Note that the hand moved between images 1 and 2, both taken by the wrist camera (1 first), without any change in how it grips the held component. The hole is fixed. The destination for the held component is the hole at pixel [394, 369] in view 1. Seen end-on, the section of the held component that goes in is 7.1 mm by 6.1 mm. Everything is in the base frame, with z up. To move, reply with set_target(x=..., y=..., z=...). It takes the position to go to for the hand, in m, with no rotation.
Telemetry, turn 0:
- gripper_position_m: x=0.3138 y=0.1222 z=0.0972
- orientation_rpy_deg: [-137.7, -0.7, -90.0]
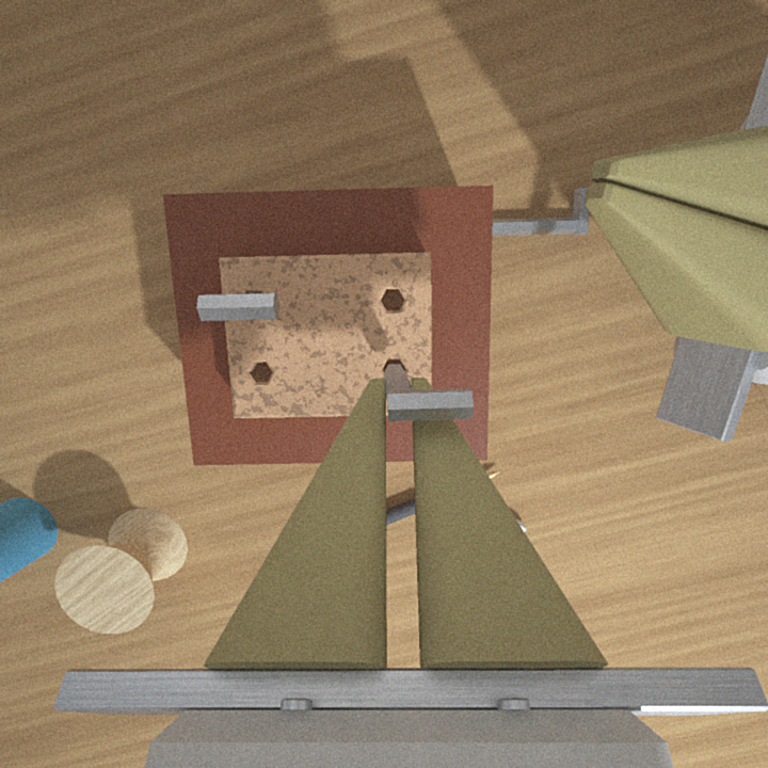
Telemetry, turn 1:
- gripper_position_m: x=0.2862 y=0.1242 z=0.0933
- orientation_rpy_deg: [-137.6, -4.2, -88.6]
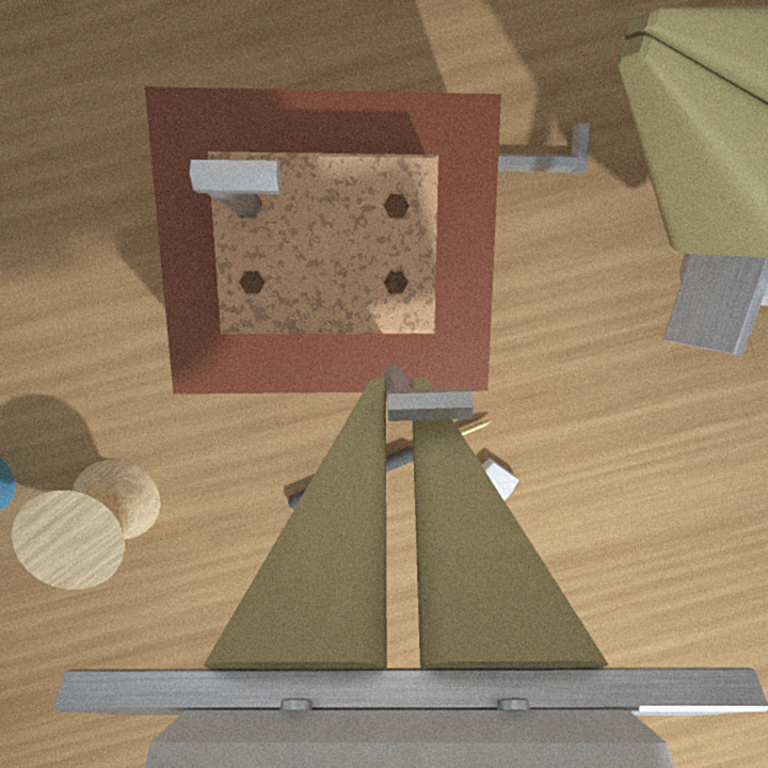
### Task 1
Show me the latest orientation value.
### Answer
[-137.6, -4.2, -88.6]
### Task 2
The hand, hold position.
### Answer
set_target(x=0.2862, y=0.1242, z=0.0933)
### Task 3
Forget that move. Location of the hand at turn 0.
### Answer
x=0.3138 y=0.1222 z=0.0972
